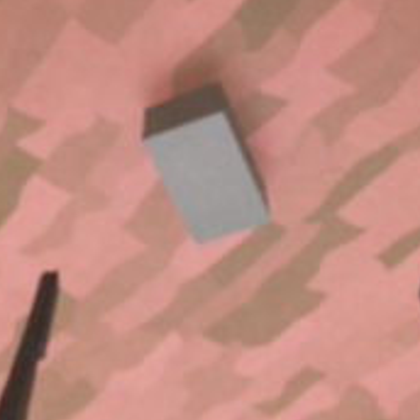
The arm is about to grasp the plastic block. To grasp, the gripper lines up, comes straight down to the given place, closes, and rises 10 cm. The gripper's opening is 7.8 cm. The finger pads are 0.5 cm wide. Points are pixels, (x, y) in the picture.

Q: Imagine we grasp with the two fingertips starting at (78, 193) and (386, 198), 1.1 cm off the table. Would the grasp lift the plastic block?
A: Yes
